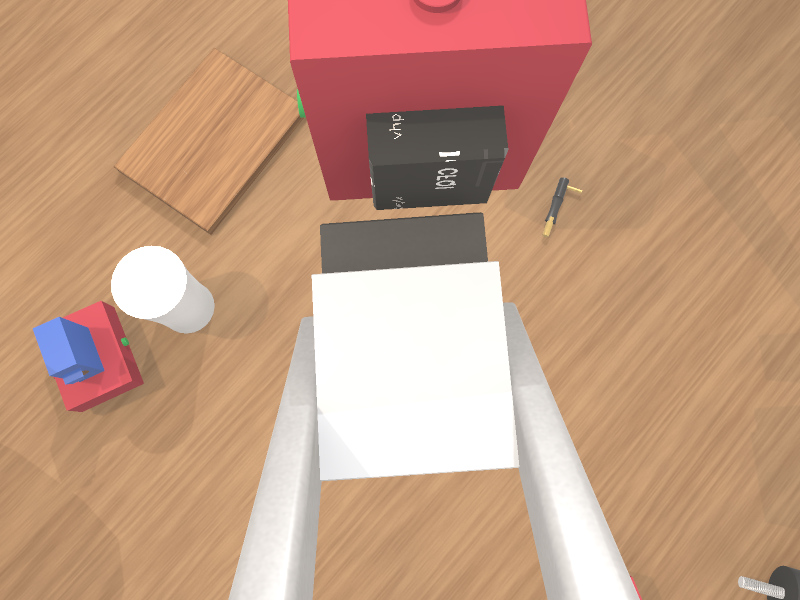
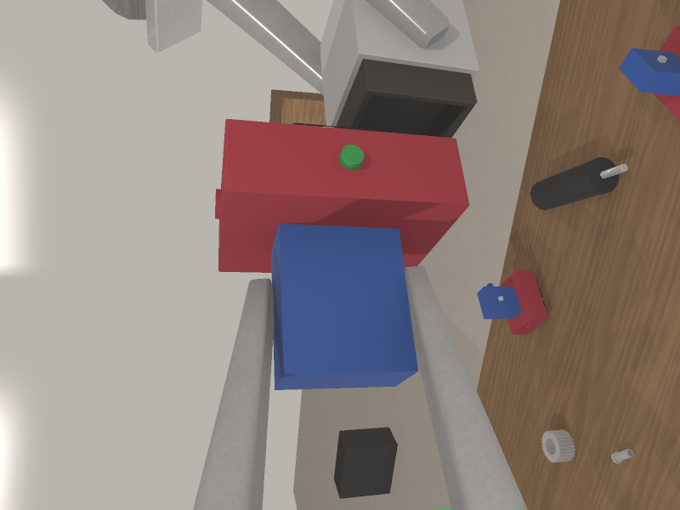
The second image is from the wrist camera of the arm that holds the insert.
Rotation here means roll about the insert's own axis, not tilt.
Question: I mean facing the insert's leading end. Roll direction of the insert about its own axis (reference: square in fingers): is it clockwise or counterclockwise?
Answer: counterclockwise
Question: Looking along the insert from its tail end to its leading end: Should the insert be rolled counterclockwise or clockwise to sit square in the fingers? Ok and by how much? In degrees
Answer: counterclockwise, 15 deg
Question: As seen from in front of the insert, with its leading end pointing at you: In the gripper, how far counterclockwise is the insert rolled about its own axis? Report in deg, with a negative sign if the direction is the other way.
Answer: +15
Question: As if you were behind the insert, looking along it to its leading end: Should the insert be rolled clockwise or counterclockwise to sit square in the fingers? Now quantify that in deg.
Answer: counterclockwise, 15 deg
